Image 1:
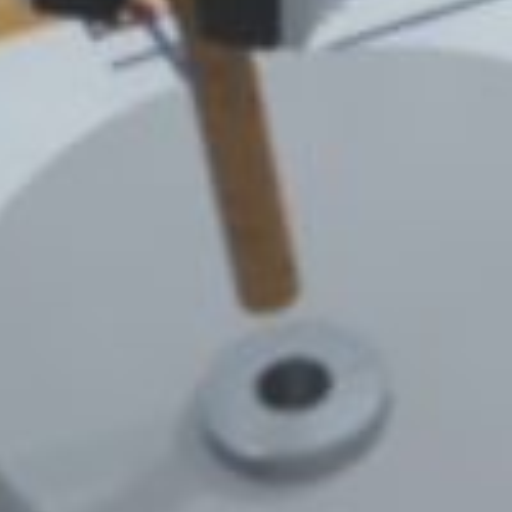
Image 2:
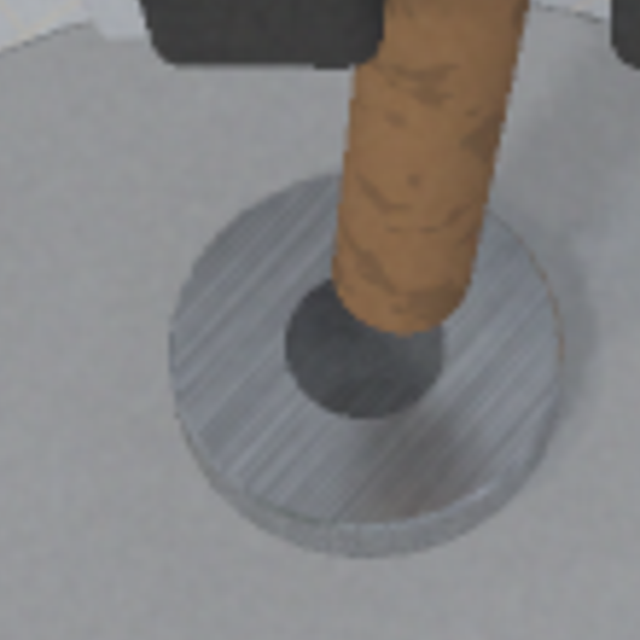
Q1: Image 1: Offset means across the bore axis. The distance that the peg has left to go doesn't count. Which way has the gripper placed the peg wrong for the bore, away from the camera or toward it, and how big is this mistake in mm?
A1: Away from the camera, 2.2 mm.
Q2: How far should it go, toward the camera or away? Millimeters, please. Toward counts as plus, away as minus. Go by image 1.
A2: +2.2 mm
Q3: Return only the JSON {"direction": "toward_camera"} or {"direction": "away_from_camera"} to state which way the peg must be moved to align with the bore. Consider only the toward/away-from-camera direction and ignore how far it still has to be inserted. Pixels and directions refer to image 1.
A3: {"direction": "toward_camera"}
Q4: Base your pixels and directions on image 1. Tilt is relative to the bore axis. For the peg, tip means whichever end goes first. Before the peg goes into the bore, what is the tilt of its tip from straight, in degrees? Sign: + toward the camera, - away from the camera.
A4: +2°
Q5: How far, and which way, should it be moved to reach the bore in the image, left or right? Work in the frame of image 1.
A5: 1.8 mm right
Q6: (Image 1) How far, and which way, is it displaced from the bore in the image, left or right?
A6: 1.8 mm left
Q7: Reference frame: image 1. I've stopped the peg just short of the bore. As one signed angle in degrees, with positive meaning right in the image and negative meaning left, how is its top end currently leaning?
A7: -5°
